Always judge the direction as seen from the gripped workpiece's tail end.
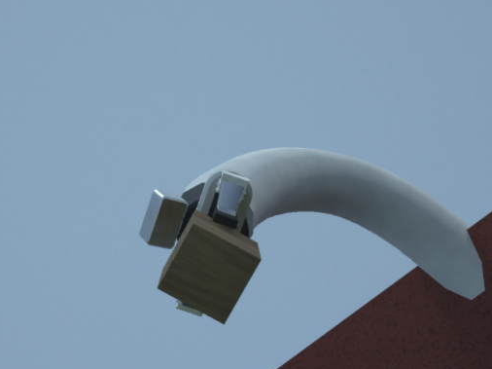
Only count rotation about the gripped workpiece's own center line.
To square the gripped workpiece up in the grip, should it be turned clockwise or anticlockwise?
clockwise
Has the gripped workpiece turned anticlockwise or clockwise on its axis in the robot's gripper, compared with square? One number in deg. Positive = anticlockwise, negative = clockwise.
10
